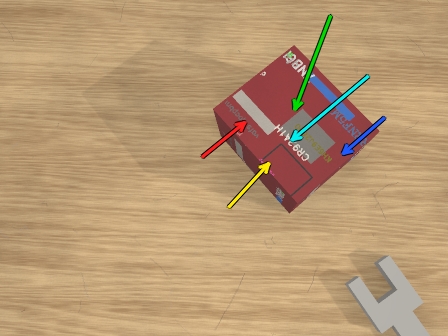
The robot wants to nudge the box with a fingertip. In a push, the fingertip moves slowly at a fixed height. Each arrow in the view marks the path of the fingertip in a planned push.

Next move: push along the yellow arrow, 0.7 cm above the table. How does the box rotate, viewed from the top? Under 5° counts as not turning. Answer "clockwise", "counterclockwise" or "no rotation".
no rotation
